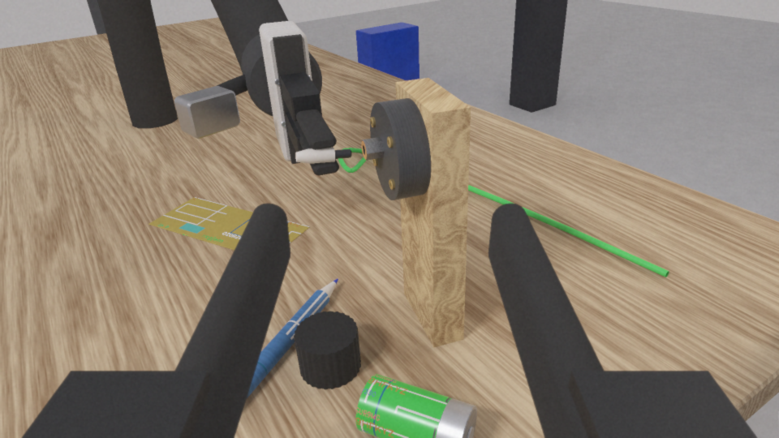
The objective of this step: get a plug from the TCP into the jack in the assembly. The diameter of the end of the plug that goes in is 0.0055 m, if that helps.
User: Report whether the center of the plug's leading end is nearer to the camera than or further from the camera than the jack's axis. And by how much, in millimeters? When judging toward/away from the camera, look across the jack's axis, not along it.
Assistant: Unclear from this view: probably between 4.0 mm further and 16.0 mm further. I'd look again from closer, or from another side.
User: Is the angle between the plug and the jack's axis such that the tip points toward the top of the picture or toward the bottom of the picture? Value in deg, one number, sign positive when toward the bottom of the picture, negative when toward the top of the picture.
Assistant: +5
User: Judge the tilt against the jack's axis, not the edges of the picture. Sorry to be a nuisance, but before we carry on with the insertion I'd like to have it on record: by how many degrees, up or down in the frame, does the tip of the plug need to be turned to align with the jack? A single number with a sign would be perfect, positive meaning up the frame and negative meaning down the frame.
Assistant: +5°
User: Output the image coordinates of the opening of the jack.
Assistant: (364, 150)
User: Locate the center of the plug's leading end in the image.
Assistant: (351, 153)
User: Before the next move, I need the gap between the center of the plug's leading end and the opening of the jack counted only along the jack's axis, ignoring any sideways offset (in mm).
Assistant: 6.7 mm
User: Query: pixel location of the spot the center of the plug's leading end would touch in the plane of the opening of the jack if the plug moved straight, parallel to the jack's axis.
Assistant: (361, 151)
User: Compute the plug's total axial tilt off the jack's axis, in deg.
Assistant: 6°
